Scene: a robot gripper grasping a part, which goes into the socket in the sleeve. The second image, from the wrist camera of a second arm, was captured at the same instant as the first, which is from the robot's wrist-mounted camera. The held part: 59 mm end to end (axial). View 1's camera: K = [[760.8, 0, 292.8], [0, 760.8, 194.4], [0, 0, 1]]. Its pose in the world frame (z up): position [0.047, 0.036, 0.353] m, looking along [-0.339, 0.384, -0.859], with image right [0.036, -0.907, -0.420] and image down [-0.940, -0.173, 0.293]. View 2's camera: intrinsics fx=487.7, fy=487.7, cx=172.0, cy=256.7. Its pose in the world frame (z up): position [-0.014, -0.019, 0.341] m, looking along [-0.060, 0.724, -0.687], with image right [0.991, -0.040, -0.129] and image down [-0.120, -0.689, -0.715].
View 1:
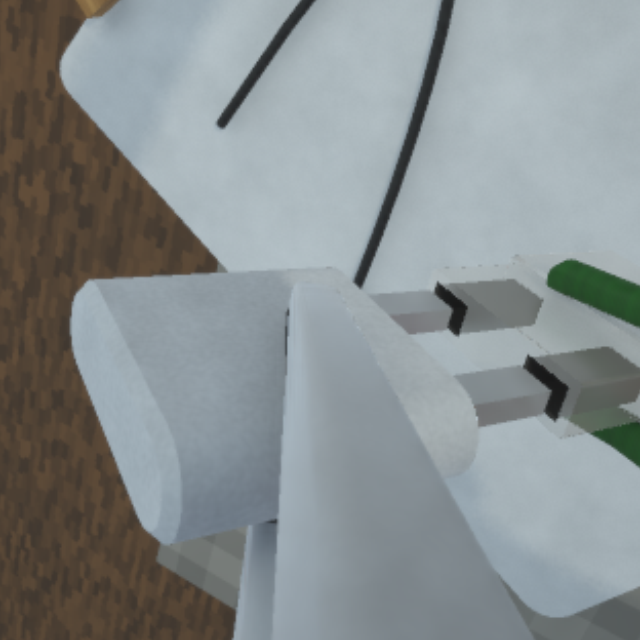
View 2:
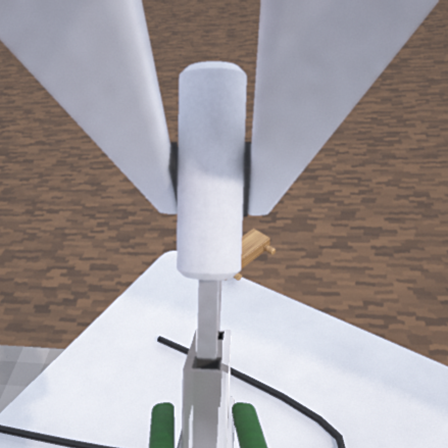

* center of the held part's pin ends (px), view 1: [483, 346]
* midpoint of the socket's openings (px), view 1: [491, 345]
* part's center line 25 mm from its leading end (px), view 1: [349, 363]
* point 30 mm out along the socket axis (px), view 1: [328, 366]
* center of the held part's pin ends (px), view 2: [210, 341]
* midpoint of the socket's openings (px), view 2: [210, 347]
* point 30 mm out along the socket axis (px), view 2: [212, 221]
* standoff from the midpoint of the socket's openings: 2 mm
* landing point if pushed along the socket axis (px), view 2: [210, 347]
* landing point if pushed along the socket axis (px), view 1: [491, 345]
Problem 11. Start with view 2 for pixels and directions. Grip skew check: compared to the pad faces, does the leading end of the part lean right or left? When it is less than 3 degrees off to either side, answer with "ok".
ok
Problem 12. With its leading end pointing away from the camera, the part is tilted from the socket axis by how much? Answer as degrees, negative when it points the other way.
0
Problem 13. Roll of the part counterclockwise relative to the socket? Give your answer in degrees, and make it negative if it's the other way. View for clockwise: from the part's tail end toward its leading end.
0
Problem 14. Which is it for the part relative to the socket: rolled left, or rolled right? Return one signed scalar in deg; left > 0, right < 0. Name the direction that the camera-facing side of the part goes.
0
